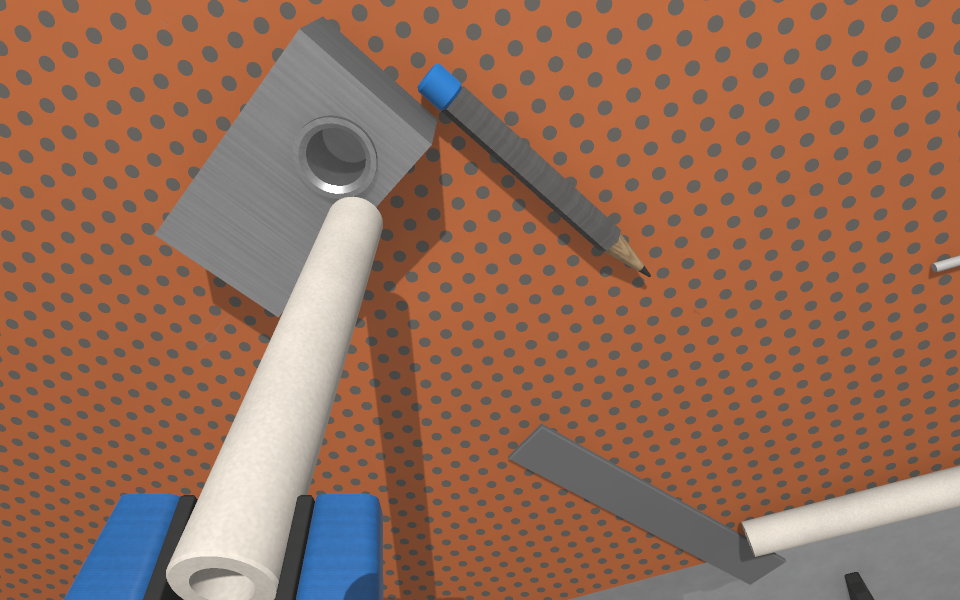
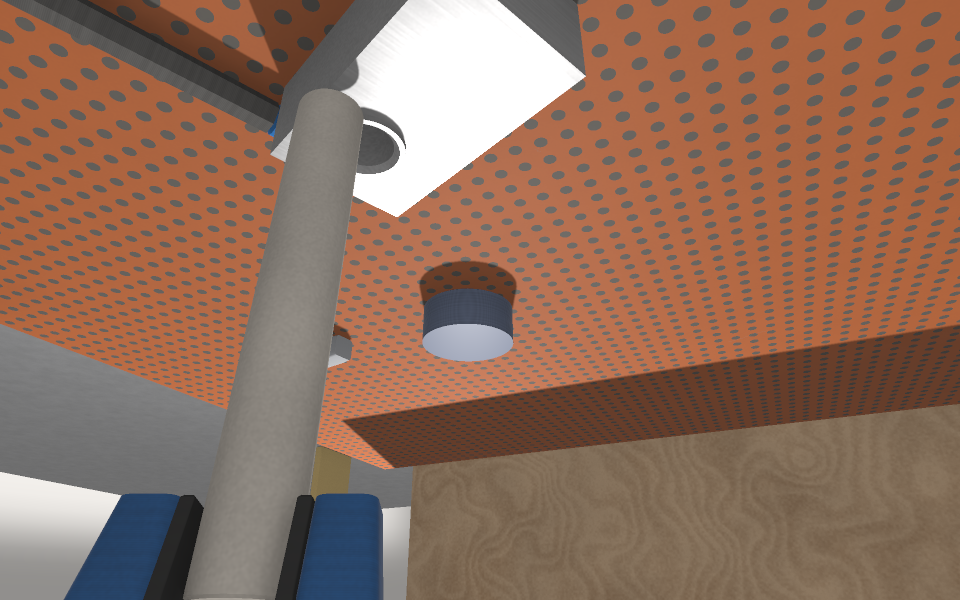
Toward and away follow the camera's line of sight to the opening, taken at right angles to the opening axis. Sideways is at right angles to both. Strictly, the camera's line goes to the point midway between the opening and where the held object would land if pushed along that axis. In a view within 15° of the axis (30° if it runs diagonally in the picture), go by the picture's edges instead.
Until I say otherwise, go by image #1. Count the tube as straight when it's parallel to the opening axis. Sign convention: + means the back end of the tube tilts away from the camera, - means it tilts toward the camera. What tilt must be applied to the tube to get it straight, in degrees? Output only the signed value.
-4

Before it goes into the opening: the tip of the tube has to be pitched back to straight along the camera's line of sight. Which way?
Away from the lens

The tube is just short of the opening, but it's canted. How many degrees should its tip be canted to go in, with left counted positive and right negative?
-2°

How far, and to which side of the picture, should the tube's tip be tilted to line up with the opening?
2° to the right

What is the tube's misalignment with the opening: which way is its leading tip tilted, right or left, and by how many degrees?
Left, 2 degrees

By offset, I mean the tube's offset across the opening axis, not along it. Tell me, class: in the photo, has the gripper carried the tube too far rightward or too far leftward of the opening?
It has carried it too far rightward.

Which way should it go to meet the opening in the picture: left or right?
Left

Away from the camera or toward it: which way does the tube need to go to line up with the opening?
toward
